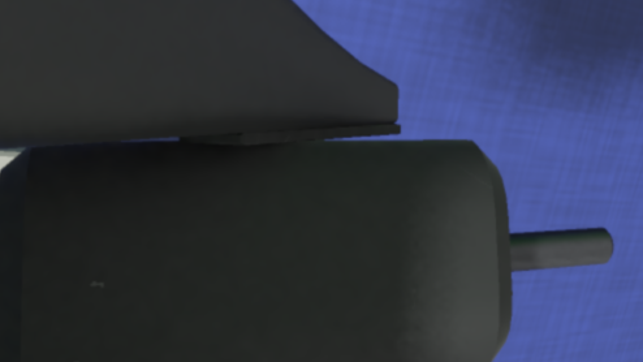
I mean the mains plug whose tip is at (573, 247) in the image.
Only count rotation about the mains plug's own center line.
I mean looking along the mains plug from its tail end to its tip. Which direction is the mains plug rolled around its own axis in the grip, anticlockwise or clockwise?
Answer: Anticlockwise

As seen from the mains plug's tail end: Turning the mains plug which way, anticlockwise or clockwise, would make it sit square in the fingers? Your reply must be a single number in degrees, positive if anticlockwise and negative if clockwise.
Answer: -11

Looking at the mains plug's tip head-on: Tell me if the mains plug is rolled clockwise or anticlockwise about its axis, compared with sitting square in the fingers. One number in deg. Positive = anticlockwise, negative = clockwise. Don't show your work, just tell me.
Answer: -11
